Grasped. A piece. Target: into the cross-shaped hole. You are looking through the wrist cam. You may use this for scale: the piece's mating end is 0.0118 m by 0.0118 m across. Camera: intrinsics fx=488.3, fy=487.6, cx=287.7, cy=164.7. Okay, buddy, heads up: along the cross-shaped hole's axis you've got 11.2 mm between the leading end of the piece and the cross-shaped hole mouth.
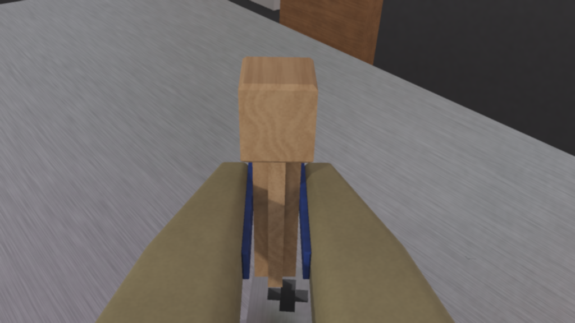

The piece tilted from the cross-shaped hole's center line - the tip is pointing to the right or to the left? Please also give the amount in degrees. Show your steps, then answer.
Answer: Tip at (275, 271)
50 mm back along its center line: (277, 121)
If it were straight, that would be at (281, 123)
The difference has a component of 4.8 px to the left
At about 4.31 px/mm, that's 4.8 / 4.31 = 1.1 mm
Its tail end leans asin(1.1 / 50) = 1° that way, so its tip points to the right
Final answer: 1 degree right

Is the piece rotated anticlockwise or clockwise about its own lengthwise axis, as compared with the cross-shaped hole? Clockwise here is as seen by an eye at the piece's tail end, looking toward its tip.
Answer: anticlockwise

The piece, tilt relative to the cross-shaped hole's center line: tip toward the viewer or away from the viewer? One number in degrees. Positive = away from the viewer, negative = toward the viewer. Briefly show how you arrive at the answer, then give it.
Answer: If it were straight, the piece would be seen about 42° from end-on
It's seen about 43° from end-on
Its tail end leans 43 - 42 = 1° away from the viewer, so its tip points toward the viewer
Final answer: -1

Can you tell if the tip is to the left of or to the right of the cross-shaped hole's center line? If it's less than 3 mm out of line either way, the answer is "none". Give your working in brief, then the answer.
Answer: Tip at (275, 271), cross-shaped hole at (287, 294)
Gap along the axis ≈ 11.2 mm
Pushed straight in, it lands at (274, 296)
Its miss has a component of 13.8 px to the left
Scale that way ≈ 3.28 px/mm
Offset = 13.8 / 3.28 = 4.2 mm
Final answer: left
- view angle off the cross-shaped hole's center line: 39 degrees
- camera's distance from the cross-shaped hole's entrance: 15.4 cm
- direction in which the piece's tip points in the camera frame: [-0.03, 0.82, 0.57]
